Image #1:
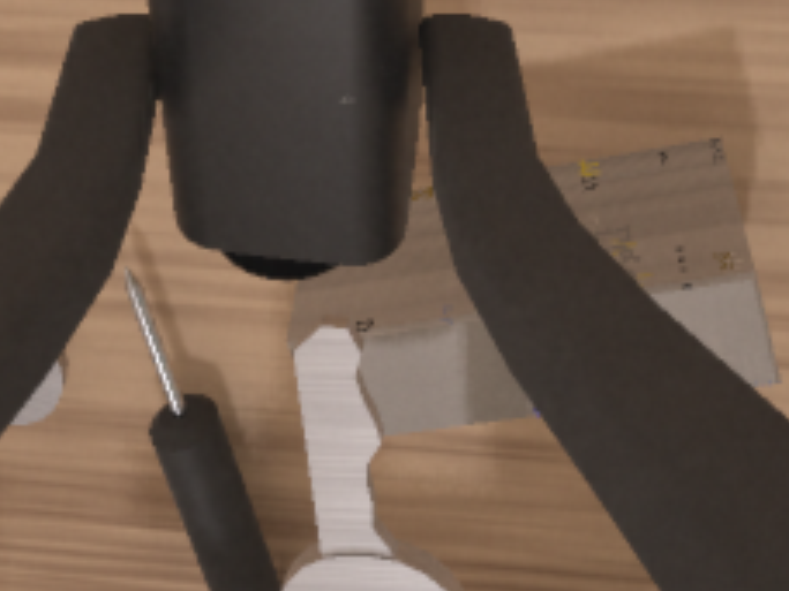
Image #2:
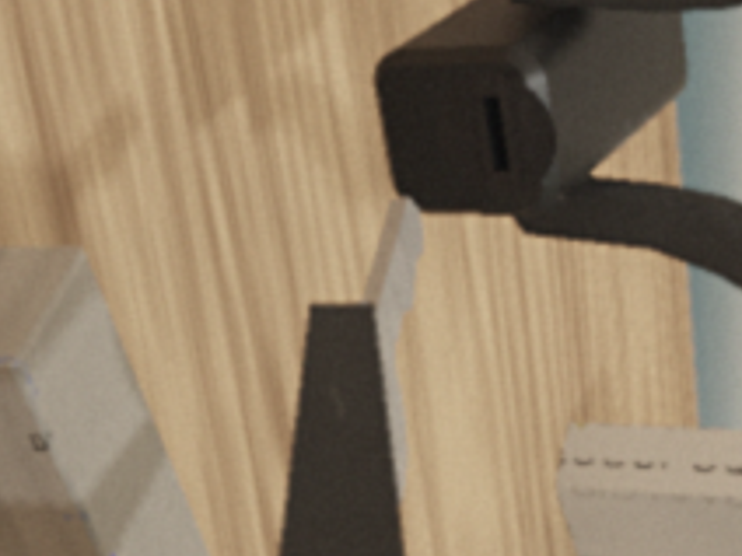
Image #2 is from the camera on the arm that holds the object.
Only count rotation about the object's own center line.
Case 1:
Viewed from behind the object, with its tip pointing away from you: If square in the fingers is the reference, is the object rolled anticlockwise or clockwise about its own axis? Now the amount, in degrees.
14° anticlockwise
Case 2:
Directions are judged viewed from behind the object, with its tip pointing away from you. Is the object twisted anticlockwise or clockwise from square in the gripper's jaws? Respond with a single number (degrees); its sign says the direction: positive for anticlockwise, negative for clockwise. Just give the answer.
14
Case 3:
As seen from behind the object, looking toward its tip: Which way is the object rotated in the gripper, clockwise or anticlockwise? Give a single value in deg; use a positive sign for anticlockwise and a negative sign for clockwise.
14
